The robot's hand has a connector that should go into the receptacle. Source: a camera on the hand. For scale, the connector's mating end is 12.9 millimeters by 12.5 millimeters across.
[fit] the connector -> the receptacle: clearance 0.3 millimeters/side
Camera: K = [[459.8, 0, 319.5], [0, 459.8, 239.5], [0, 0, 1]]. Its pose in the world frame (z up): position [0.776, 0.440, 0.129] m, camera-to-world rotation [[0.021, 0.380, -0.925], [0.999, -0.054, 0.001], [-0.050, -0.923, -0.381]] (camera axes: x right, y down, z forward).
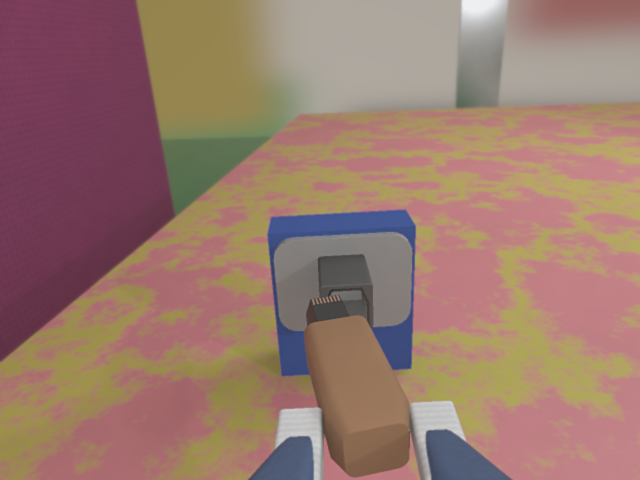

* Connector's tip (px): (326, 313)
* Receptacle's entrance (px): (346, 307)
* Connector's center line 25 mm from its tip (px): (343, 360)
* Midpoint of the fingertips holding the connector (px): (365, 417)
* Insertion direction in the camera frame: [-0.02, -0.38, 0.92]
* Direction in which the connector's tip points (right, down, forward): [-0.17, -0.35, 0.92]
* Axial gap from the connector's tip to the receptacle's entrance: 9 mm
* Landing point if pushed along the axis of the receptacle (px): (325, 300)
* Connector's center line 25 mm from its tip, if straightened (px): (329, 363)
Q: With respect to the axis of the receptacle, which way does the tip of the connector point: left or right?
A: Left
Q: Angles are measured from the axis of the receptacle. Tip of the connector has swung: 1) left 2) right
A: 1
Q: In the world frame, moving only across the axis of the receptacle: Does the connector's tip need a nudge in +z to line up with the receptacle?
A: No
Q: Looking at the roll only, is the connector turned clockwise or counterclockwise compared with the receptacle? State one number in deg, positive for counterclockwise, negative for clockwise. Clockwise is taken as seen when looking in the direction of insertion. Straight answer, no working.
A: 1.9
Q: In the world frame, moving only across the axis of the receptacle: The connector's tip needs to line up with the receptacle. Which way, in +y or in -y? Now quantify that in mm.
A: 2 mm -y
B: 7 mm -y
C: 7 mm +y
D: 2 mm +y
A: C
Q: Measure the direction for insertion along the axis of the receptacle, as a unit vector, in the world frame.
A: [-1.00, 0.00, 0.00]
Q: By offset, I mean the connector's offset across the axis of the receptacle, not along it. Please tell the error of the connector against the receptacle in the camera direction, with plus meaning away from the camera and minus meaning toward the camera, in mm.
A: -4 mm
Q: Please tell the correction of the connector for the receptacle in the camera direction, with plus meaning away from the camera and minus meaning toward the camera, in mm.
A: +4 mm
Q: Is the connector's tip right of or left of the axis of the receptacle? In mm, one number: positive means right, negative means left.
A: -7
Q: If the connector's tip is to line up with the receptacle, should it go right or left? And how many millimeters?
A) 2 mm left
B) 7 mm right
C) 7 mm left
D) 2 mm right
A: B
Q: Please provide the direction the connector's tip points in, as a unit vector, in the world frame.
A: [-0.99, -0.15, -0.02]
